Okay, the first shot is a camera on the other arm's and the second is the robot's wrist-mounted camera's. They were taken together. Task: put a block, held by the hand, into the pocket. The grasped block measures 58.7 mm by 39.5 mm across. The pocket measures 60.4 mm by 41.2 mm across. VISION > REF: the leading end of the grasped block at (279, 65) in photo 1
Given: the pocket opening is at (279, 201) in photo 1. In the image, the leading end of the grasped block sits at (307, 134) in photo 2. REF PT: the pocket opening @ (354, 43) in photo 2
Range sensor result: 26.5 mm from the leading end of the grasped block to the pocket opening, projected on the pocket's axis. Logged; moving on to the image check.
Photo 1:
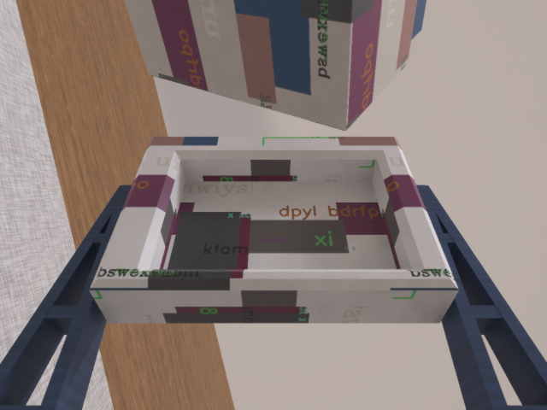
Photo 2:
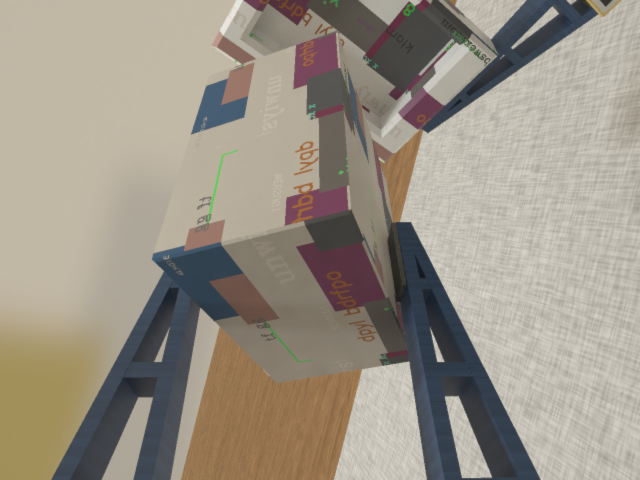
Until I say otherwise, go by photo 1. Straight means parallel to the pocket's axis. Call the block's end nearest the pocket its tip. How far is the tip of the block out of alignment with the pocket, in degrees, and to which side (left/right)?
5 degrees, right

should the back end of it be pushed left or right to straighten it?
right

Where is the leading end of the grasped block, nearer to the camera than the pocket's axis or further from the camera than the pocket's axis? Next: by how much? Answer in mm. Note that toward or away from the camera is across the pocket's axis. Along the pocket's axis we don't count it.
24 mm further

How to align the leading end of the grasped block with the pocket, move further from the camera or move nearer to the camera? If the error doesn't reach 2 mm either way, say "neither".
nearer

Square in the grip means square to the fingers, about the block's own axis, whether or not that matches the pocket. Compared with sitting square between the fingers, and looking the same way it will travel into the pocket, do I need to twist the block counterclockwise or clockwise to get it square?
clockwise

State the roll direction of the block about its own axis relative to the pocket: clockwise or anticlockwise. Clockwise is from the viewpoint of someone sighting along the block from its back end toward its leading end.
clockwise

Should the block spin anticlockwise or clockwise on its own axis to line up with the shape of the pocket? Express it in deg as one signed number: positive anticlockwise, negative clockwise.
35

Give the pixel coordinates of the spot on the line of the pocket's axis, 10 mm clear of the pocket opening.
(280, 172)

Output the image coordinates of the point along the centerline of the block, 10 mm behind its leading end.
(276, 26)

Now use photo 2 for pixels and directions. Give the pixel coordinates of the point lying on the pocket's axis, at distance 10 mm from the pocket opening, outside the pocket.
(353, 56)

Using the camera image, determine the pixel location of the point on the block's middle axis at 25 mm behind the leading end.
(306, 185)

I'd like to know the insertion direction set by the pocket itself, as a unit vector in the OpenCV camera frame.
[0.06, -0.70, 0.71]

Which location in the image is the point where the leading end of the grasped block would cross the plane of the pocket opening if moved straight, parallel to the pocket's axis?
(313, 94)

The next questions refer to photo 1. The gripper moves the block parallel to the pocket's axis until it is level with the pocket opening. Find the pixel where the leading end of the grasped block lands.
(279, 147)
